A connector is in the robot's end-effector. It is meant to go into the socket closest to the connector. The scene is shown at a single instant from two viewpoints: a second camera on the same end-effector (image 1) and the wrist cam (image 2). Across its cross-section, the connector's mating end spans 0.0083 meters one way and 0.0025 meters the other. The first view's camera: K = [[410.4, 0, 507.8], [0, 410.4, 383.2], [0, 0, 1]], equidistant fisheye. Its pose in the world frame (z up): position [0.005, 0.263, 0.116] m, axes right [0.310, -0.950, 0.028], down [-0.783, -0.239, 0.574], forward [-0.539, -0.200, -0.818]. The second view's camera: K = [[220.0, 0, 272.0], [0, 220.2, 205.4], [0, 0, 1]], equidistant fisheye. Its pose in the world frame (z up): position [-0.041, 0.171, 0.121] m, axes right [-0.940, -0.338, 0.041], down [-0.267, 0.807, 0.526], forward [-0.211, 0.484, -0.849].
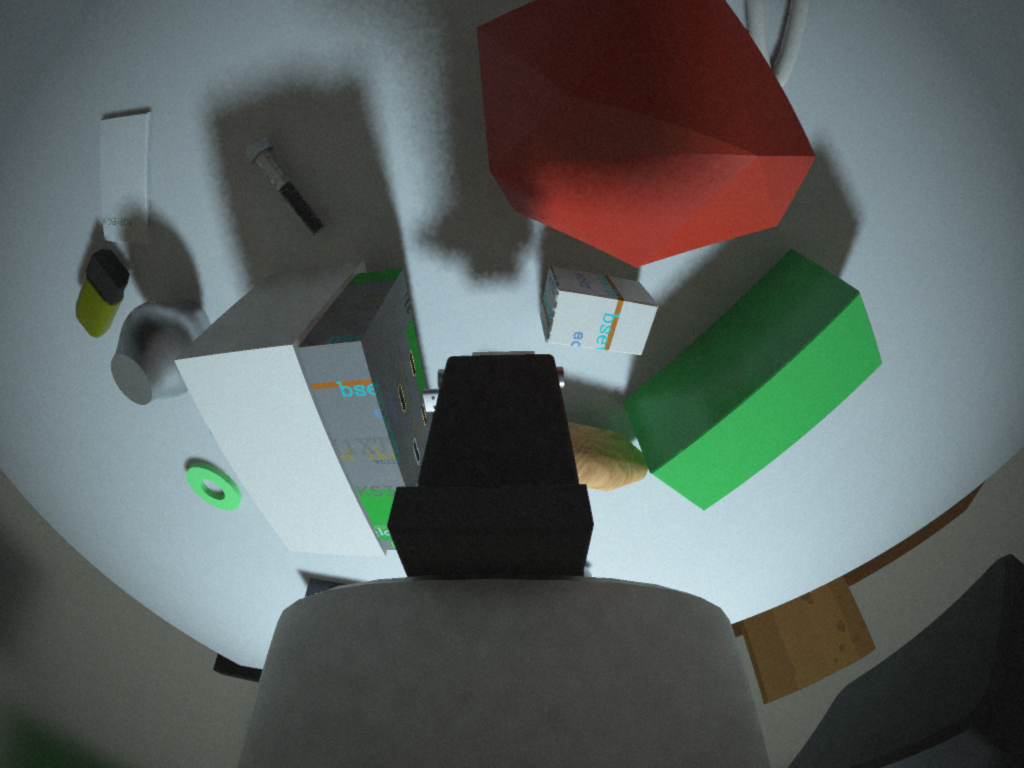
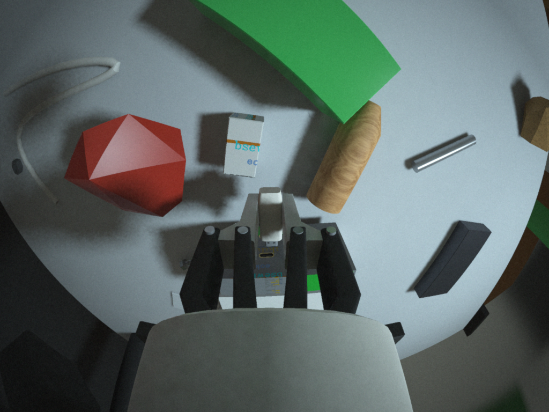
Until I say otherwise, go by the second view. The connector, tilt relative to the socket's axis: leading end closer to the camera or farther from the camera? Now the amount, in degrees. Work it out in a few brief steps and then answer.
If it were straight, the connector would be seen about 48° from end-on
It's seen about 47° from end-on
Its back end leans 48 - 47 = 1° closer to the camera, so its leading end points farther from the camera
So: 1° farther
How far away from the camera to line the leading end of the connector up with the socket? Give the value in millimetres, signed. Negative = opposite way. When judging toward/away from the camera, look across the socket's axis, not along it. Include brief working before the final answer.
The second view: leading end at (271, 245), socket at (266, 255)
The first view: leading end at (424, 400), socket at (402, 398)
Let g be the gap along the axis, d the offset away from the second view's camera, and s the offset to the right in the second view
s ≈ 3.6 mm
In the second view it looks 6.2 mm out along the axis: 0.71 g + 0.7 d - 0.01 s = 6.2
In the first view it looks 7.1 mm out along the axis: 0.96 g + 0.21 d + 0.16 s = 7.1
Solving: g = 6.2 mm, d = 2.6 mm
So: -2.6
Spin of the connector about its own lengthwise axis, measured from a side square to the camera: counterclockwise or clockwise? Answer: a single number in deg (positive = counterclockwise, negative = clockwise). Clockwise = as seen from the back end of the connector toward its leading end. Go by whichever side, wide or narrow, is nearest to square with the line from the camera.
-1
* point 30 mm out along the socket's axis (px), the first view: (498, 392)
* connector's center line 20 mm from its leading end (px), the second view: (270, 220)
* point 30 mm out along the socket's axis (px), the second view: (264, 218)
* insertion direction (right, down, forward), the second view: [0.03, 0.85, 0.53]
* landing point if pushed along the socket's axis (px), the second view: (271, 252)
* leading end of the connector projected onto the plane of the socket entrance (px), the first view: (405, 401)
